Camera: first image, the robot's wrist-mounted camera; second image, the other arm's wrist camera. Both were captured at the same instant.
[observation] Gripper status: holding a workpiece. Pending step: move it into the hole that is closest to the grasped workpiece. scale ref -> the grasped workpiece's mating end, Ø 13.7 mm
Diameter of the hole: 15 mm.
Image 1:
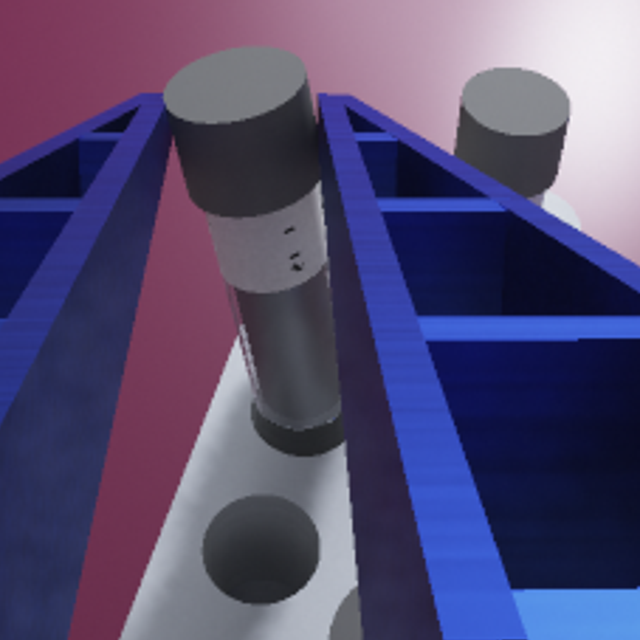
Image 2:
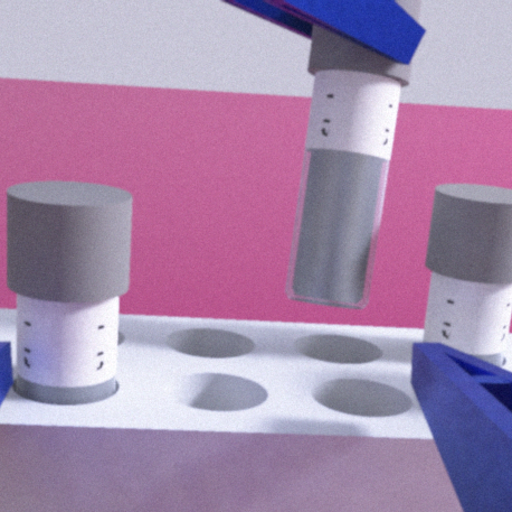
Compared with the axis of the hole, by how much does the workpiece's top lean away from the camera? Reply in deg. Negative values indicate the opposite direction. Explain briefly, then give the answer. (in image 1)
If it were straight, the workpiece would be seen about 37° from end-on
It's seen about 45° from end-on
Its top leans 45 - 37 = 8° further from the camera, so its leading end points nearer to the camera
=> 8
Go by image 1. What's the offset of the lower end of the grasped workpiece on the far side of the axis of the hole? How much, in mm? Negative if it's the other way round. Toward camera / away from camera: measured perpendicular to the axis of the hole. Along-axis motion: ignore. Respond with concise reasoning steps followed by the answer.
Image 1: leading end at (306, 393), hole at (304, 410)
Image 2: leading end at (325, 303), hole at (338, 348)
Let g be the gap along the axis, d the offset away from image 1's camera, and s the offset to the right in image 1
s ≈ 0.3 mm
In image 1 it looks 2.2 mm out along the axis: 0.59 g + 0.81 d = 2.2
In image 2 it looks 7.1 mm out along the axis: 0.95 g + 0.13 d - 0.29 s = 7.1
Solving: g = 8.0 mm, d = -3.1 mm
=> -3.1
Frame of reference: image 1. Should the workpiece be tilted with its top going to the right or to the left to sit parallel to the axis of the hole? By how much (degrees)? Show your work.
Leading end at (306, 393)
30 mm back along its center line: (265, 217)
If it were straight, that would be at (311, 236)
The difference has a component of 47.3 px to the left
At about 8.36 px/mm, that's 47.3 / 8.36 = 5.7 mm
Its top leans asin(5.7 / 30) = 11° that way, so its leading end points to the right
=> Right, 11°
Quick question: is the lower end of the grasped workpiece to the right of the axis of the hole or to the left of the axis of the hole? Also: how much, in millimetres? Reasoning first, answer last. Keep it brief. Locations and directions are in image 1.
Leading end at (306, 393), hole at (304, 410)
Gap along the axis ≈ 8.0 mm
Pushed straight in, it lands at (305, 429)
Its miss has a component of 1.9 px to the right
Scale that way ≈ 7.16 px/mm
Offset = 1.9 / 7.16 = 0.3 mm
=> Right, 0.3 mm
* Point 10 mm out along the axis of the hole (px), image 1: (305, 365)
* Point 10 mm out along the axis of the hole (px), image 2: (344, 291)
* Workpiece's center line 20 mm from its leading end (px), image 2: (343, 180)
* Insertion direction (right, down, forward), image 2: [-0.08, 0.95, 0.31]
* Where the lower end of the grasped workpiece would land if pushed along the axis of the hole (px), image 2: (320, 349)
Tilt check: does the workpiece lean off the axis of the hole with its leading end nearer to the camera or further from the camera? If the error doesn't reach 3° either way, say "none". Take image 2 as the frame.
Nearer
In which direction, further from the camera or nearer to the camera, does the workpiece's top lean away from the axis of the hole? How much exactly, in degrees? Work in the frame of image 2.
Further, 13°
